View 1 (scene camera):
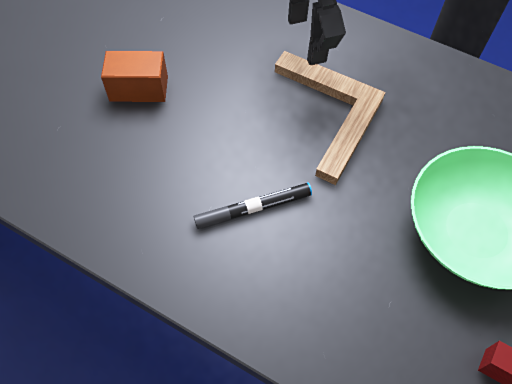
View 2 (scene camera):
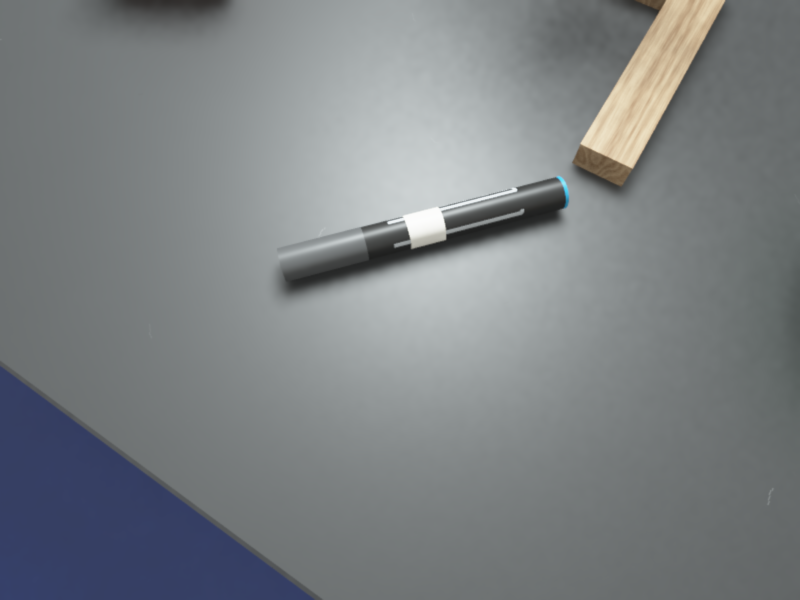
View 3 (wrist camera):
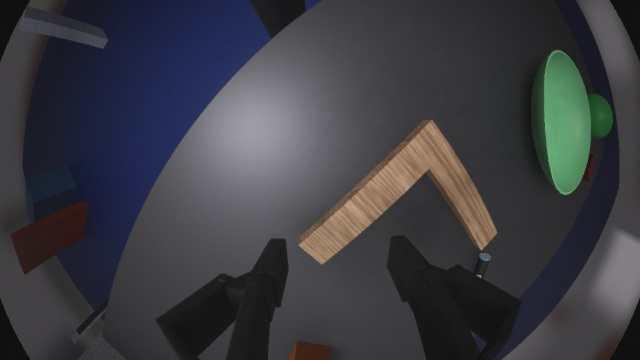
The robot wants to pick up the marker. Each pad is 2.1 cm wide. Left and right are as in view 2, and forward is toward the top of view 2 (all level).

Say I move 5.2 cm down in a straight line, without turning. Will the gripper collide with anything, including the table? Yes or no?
Yes
